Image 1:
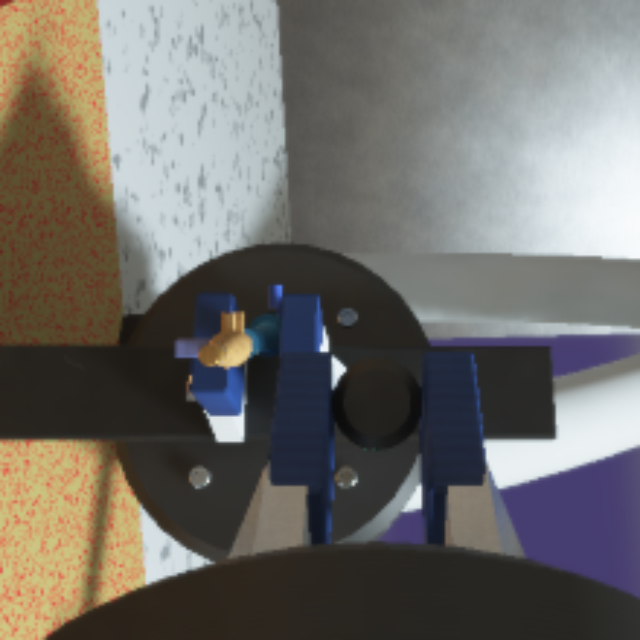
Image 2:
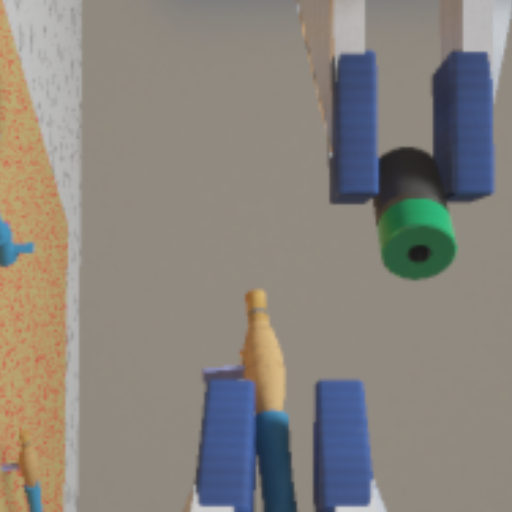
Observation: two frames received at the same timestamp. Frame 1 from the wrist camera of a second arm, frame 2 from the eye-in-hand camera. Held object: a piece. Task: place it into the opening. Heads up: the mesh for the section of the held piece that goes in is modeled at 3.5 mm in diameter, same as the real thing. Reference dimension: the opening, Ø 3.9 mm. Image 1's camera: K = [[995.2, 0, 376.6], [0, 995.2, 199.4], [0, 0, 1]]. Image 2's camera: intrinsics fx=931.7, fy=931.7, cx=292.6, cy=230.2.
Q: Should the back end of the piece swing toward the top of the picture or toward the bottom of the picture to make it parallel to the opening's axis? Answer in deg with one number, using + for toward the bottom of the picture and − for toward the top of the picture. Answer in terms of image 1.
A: 10
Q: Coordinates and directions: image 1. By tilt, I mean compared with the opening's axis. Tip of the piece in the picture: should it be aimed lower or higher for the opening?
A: higher
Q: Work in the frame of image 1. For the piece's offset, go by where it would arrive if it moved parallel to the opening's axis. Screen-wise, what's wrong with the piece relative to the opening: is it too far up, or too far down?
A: It's too far up on the screen.
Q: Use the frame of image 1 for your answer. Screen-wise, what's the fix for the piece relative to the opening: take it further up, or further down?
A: Take it further down on the screen.
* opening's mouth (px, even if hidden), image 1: [377, 409]
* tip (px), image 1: [208, 355]
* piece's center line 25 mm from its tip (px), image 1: [243, 343]
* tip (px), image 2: [255, 295]
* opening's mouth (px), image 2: [419, 253]
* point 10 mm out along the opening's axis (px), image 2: [427, 295]
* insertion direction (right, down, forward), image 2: [-0.02, -0.64, 0.77]
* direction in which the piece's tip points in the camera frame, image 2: [-0.12, -0.77, 0.63]
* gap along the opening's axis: 0.5 mm
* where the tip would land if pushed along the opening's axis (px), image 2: [255, 293]
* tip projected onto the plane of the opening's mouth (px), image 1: [207, 355]
